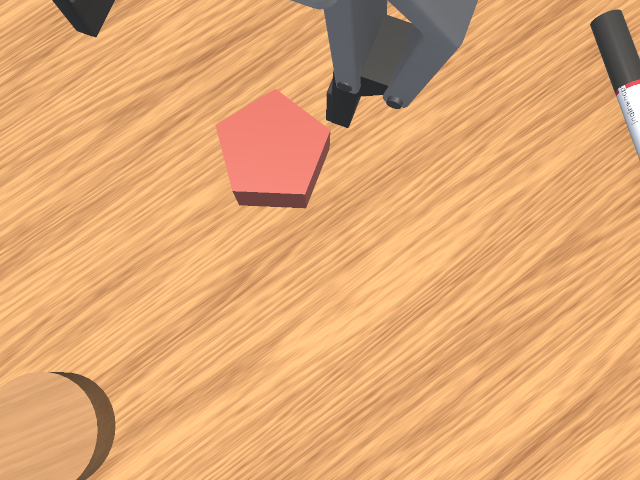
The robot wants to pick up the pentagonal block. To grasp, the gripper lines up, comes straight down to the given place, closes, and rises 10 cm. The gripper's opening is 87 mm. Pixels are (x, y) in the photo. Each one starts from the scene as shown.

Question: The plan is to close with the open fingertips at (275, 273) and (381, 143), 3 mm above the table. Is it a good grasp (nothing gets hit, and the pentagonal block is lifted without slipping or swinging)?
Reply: No.

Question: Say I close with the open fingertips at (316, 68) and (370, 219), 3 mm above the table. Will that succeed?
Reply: No.

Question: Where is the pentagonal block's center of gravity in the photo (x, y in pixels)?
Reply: (273, 154)

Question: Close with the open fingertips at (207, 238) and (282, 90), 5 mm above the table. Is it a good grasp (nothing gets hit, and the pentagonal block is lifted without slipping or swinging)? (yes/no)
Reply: yes

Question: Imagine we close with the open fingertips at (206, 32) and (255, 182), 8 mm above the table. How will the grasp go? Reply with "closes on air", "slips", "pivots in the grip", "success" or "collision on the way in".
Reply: collision on the way in

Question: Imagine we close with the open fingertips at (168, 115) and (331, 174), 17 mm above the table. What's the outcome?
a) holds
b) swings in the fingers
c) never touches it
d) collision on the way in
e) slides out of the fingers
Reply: a

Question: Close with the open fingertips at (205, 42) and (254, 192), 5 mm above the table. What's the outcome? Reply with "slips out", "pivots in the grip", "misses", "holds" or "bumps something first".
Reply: bumps something first

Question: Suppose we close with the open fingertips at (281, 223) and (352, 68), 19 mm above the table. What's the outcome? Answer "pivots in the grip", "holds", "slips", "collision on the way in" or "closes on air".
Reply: holds

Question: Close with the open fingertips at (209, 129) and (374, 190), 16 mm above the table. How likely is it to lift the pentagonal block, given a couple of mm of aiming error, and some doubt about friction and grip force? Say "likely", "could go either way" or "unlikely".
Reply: likely

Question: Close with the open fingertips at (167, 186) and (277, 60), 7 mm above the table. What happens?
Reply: It slips out as the fingers close.
